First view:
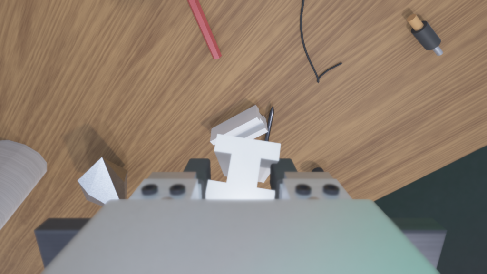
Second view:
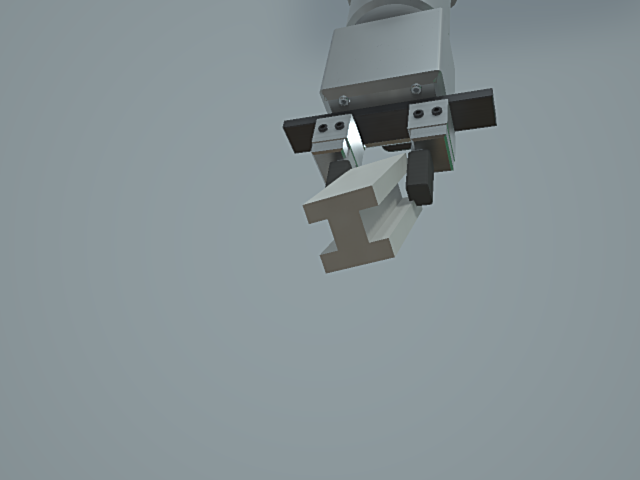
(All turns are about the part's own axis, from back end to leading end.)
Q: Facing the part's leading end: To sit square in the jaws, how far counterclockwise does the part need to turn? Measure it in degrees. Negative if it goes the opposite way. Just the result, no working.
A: -9
